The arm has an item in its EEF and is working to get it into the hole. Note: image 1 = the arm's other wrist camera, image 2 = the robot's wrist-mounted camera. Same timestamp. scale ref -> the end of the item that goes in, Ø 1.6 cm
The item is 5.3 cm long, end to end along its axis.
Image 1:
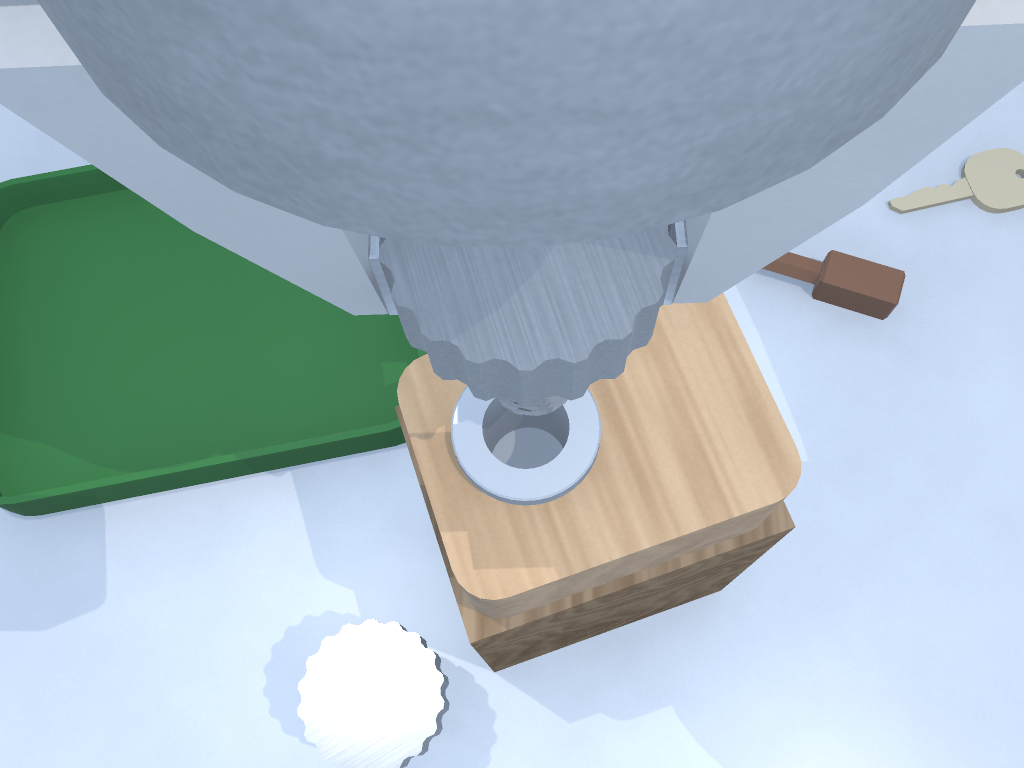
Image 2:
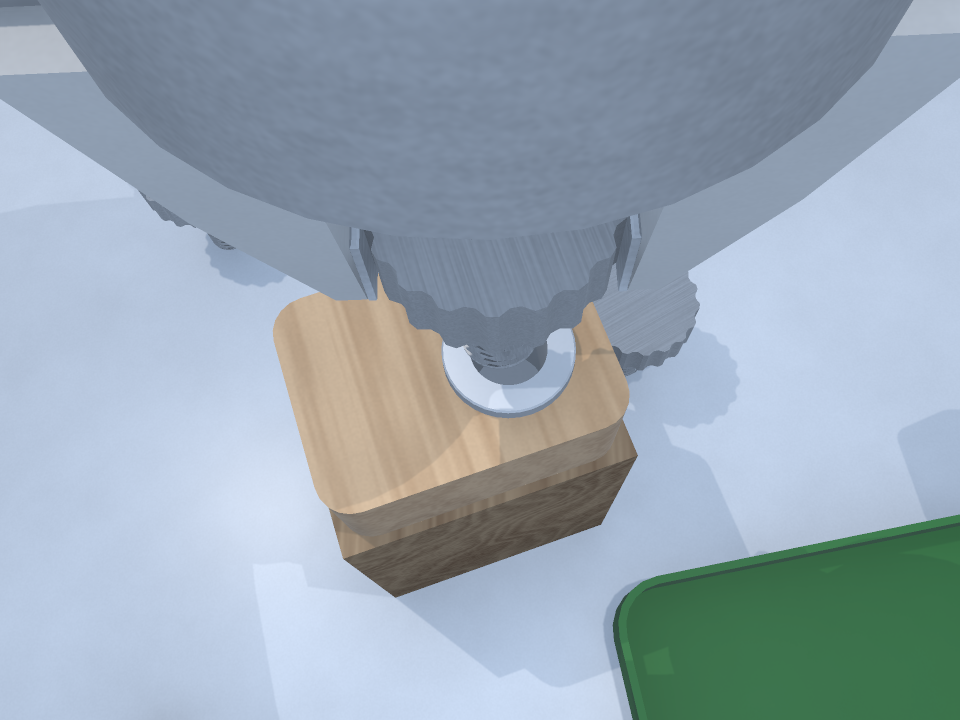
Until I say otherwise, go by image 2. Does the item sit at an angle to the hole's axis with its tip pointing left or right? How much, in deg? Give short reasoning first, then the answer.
Tip at [499, 333]
30 mm back along its center line: [496, 265]
If it were straight, that would be at [496, 265]
The difference has a component of 0.0 px left
At about 6.01 px/mm, that's 0.0 / 6.01 = 0.0 mm
Its upper end leans asin(0.0 / 30) = 0° that way
Final answer: 0°

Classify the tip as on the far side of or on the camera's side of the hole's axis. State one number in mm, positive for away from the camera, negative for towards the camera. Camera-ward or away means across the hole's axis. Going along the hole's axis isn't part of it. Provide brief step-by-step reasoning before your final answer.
Image 2: tip at [499, 333], hole at [508, 348]
Image 1: tip at [533, 376], hole at [525, 426]
Let g be the gap along the axis, d the offset away from image 2's camera, and s the offset to the right in image 2
s ≈ -1.8 mm
In image 2 it looks 2.9 mm out along the axis: 0.36 g + 0.93 d + 0.01 s = 2.9
In image 1 it looks 8.9 mm out along the axis: 0.31 g - 0.95 d + 0.04 s = 8.9
Solving: g = 17.6 mm, d = -3.7 mm
Final answer: -3.7

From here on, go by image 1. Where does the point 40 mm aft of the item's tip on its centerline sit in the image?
[528, 275]

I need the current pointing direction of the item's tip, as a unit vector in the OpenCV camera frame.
[0.04, 0.35, 0.94]

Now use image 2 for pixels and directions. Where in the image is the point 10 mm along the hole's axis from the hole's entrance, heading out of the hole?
[508, 330]

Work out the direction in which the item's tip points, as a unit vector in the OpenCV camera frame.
[0.04, 0.35, 0.94]

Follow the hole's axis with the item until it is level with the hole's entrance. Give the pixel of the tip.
[500, 364]

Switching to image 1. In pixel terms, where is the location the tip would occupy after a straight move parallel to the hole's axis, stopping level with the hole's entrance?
[534, 408]
